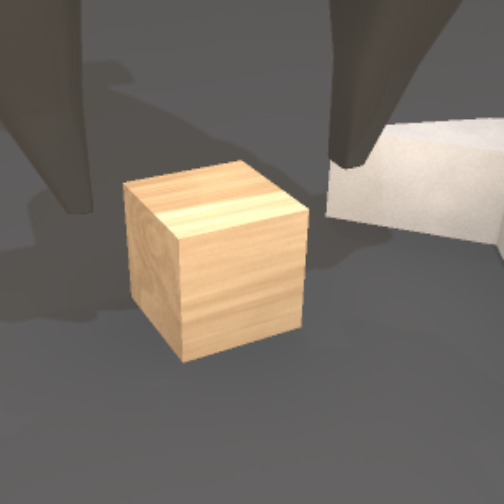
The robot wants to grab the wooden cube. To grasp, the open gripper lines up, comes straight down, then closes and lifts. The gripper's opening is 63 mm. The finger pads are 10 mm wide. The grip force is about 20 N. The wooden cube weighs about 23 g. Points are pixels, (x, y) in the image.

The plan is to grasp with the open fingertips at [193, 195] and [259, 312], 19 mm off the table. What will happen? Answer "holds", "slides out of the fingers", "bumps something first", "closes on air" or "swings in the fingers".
holds
